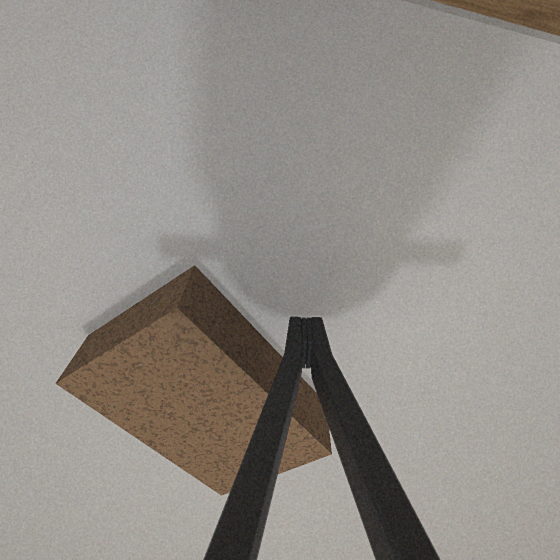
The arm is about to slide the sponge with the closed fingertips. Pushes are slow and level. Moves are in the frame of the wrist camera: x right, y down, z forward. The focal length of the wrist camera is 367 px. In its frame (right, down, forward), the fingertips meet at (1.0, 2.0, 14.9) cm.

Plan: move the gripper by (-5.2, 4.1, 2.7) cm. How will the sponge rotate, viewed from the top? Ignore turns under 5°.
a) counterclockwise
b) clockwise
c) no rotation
c

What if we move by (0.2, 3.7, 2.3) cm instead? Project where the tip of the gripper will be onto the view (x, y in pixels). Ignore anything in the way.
(306, 404)

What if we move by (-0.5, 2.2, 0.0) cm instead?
(293, 385)
